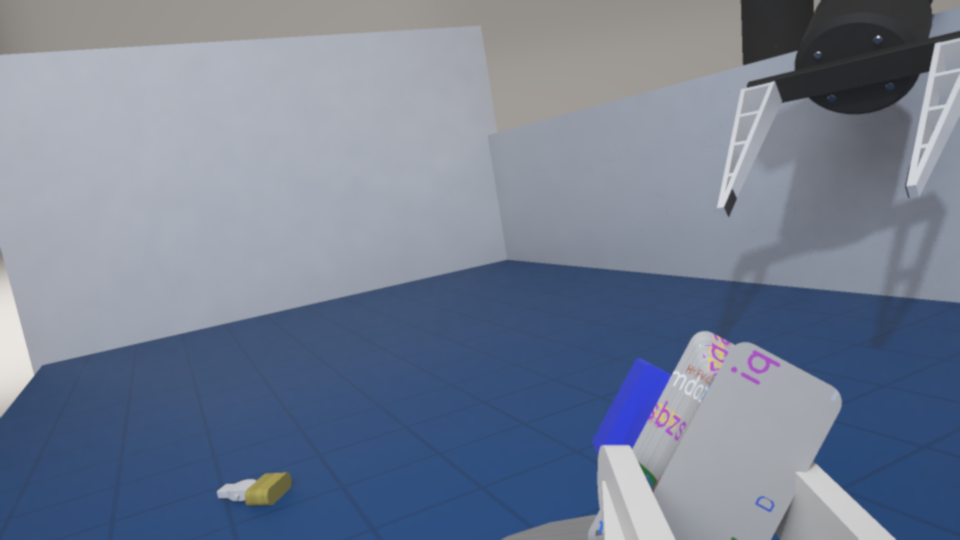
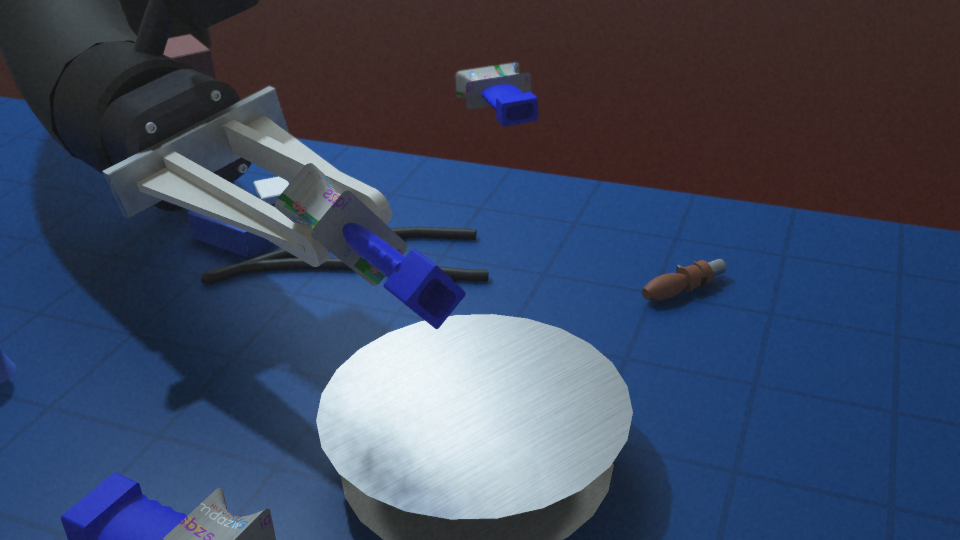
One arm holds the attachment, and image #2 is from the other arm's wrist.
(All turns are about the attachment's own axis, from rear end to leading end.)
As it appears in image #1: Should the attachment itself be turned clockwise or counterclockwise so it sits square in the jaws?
counterclockwise
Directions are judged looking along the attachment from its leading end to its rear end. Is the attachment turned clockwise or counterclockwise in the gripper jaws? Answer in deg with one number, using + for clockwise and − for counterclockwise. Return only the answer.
-28
